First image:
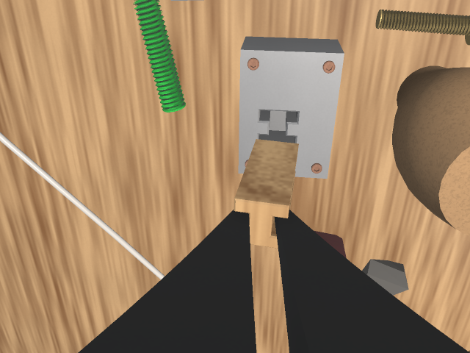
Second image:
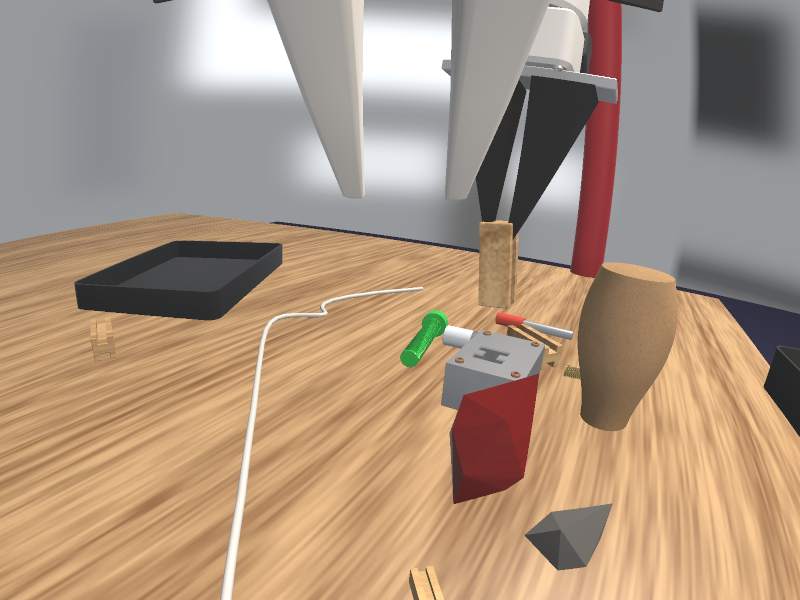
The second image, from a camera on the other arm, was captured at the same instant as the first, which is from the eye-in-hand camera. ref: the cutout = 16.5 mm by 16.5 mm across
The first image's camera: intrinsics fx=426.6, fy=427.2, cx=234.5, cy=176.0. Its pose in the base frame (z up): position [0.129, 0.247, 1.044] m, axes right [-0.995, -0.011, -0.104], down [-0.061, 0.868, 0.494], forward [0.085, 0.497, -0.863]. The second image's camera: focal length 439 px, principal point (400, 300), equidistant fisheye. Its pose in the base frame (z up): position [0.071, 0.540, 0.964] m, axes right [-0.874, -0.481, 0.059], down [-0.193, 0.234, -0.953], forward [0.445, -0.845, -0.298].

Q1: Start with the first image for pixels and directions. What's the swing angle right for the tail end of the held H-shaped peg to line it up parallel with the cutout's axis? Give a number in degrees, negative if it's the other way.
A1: 5
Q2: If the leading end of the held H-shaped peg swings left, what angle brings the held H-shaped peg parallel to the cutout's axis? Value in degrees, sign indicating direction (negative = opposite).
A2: 5
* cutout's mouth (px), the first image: (277, 129)
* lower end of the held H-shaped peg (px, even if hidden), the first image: (275, 159)
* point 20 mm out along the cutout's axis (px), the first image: (276, 148)
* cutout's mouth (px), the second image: (490, 354)
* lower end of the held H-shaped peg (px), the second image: (497, 303)
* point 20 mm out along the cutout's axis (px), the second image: (495, 320)
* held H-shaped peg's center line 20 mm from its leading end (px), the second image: (498, 266)
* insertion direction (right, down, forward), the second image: [-0.06, 0.95, 0.30]
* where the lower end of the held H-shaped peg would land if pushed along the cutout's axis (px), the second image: (490, 354)
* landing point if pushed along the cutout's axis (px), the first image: (277, 129)
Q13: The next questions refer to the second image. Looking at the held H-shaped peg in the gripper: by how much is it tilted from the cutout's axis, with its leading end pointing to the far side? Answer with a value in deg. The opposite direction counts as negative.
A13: -1
